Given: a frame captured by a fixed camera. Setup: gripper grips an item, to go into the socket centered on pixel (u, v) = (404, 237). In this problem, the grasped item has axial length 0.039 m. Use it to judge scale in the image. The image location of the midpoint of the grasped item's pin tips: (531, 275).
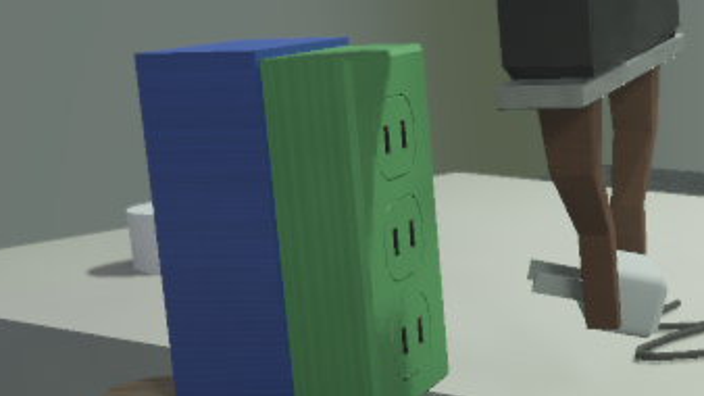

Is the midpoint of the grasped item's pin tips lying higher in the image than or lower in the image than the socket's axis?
lower
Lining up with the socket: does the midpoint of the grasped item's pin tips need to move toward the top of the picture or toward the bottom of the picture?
up
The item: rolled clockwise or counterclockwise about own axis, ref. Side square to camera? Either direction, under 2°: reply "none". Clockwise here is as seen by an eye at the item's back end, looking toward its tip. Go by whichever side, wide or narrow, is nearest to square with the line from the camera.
counterclockwise
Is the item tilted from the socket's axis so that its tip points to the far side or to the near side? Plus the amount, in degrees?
27° to the near side
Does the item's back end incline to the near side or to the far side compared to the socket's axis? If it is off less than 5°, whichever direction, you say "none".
far side
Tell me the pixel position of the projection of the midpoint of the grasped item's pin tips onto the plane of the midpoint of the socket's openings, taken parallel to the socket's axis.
(413, 275)
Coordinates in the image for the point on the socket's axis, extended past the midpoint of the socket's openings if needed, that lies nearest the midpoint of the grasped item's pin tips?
(524, 237)
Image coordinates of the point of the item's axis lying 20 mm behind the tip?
(596, 287)
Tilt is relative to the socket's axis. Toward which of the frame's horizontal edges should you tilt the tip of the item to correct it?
Toward the bottom edge
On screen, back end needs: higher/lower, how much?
Higher, 11°
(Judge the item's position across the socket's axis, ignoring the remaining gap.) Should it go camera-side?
Yes.
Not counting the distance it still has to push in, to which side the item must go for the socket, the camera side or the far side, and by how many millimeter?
To the camera side, 6.6 mm.
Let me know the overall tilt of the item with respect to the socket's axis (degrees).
29
